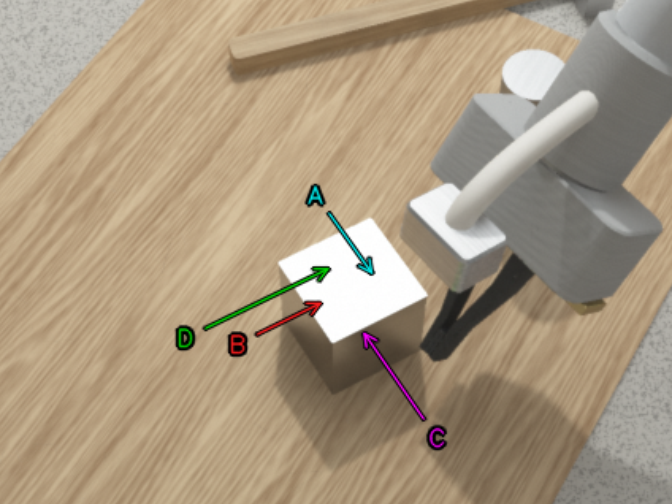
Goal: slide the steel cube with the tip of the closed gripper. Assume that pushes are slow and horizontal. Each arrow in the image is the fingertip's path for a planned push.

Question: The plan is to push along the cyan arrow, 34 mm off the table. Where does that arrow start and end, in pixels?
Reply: From (329, 213) to (371, 272)

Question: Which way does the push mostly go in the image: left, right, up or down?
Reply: down

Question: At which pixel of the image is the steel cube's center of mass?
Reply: (351, 307)

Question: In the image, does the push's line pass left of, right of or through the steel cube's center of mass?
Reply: Right of it

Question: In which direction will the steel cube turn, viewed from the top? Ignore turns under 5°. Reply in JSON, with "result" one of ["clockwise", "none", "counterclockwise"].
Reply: {"result": "clockwise"}
